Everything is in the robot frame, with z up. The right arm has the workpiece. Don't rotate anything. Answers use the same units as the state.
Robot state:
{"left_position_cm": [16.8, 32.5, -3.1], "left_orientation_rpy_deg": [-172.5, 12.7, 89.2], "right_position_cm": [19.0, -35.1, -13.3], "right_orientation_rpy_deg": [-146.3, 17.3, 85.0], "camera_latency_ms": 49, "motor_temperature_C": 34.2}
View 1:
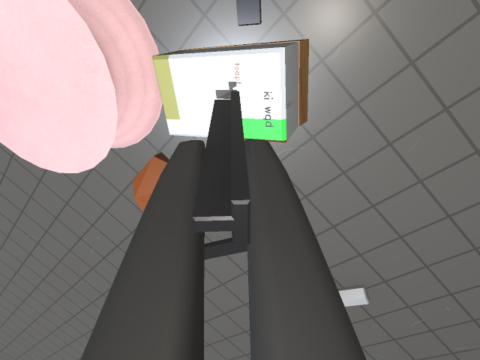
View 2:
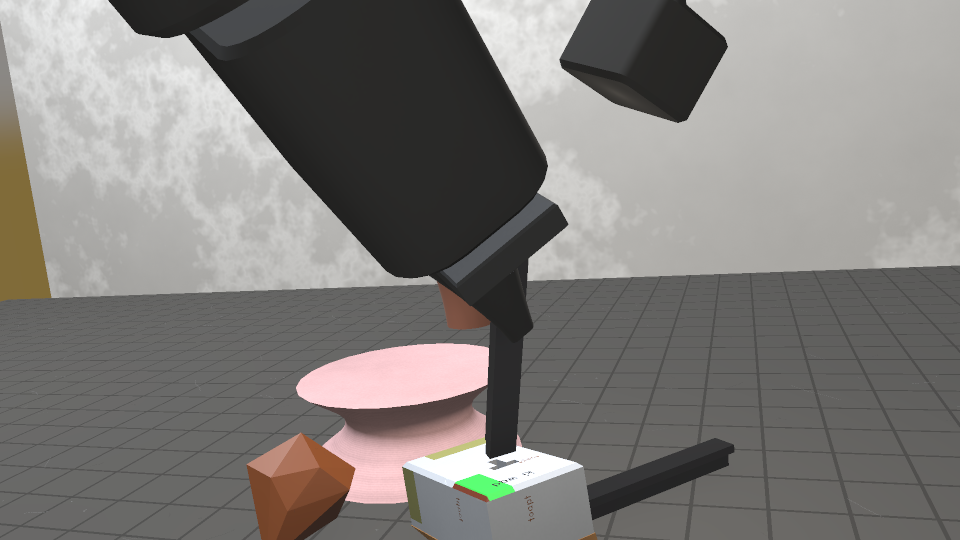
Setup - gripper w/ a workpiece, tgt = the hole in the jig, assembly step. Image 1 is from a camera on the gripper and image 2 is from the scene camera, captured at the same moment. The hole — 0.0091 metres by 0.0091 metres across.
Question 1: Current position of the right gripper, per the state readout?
[19.0, -35.1, -13.3]
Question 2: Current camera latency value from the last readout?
49 ms
